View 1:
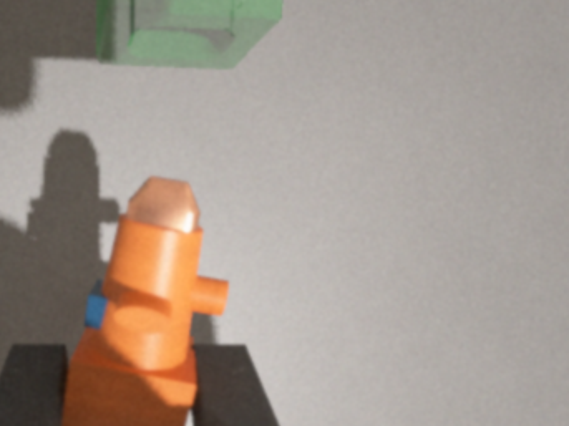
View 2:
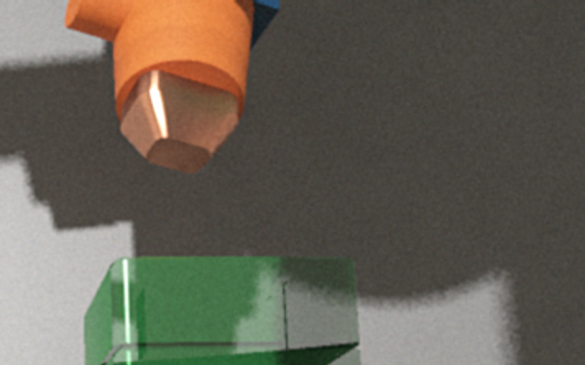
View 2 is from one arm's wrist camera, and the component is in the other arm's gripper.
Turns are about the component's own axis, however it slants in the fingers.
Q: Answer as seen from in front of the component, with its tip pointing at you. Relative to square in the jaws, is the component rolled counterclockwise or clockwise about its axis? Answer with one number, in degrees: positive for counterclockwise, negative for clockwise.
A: -6
